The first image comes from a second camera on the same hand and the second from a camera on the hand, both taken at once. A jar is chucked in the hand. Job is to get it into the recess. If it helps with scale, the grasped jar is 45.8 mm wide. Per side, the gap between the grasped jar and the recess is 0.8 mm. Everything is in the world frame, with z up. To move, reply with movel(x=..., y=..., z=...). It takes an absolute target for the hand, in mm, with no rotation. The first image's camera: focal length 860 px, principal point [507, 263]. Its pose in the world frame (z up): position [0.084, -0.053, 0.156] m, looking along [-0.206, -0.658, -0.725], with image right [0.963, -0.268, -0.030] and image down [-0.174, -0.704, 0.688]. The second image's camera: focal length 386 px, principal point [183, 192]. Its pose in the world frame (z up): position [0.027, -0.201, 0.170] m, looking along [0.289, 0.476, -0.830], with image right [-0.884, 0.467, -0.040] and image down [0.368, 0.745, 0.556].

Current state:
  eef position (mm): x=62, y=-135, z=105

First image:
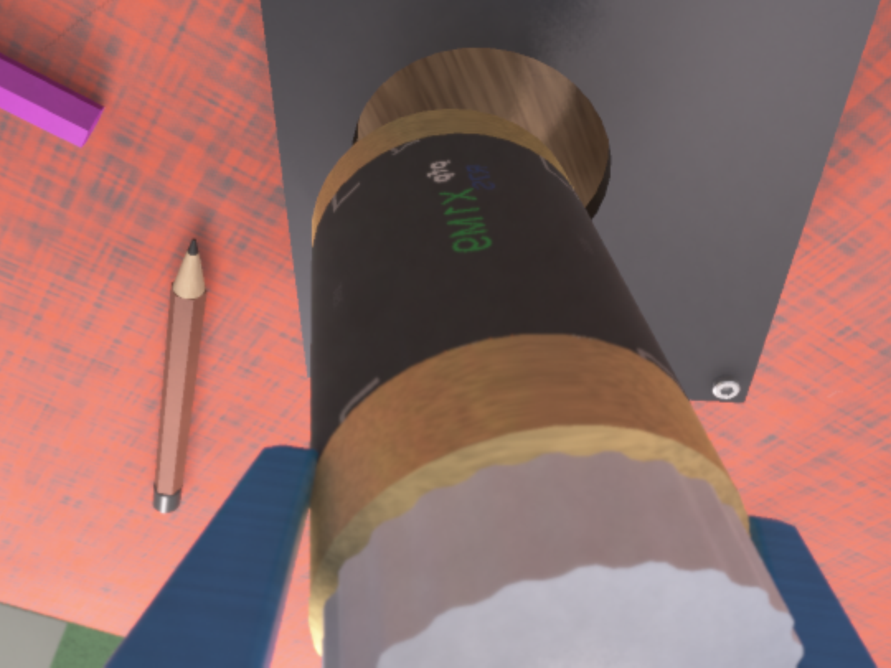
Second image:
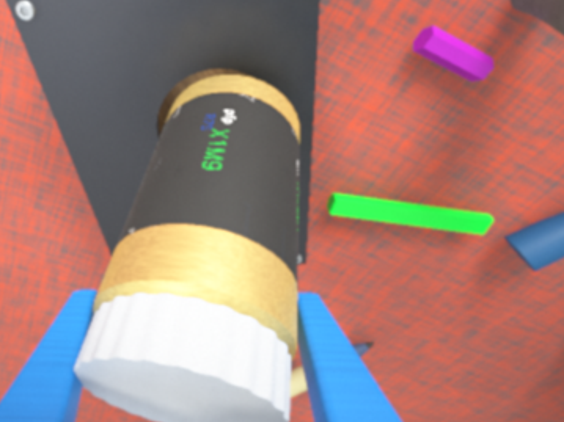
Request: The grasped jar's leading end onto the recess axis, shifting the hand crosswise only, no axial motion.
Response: movel(x=69, y=-132, z=105)
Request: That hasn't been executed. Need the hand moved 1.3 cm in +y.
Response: movel(x=62, y=-122, z=105)
